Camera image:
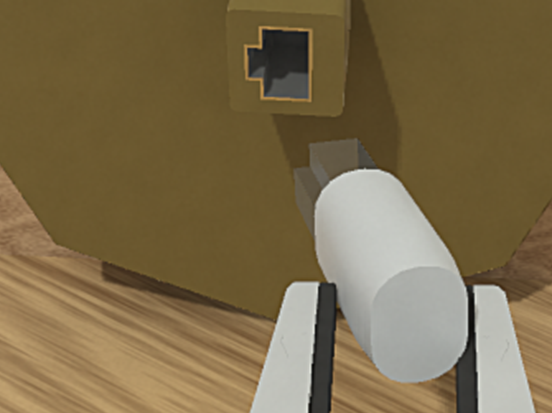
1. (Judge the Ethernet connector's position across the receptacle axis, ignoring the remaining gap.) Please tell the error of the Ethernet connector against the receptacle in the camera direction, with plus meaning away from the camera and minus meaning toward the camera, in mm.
+1.8 mm
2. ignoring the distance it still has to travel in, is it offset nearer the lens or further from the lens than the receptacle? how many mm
further from the lens, 1.8 mm
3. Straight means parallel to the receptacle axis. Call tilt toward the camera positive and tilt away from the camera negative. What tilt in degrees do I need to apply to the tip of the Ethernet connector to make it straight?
+17°
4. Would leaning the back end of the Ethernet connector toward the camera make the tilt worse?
Yes
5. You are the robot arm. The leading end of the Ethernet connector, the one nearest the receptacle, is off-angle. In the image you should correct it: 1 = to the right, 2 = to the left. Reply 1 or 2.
1
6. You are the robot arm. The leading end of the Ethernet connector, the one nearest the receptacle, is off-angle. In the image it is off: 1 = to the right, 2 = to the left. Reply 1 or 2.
2
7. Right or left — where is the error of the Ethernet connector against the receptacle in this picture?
Right
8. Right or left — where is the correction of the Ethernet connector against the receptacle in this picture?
Left
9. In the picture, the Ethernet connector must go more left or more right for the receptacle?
More left
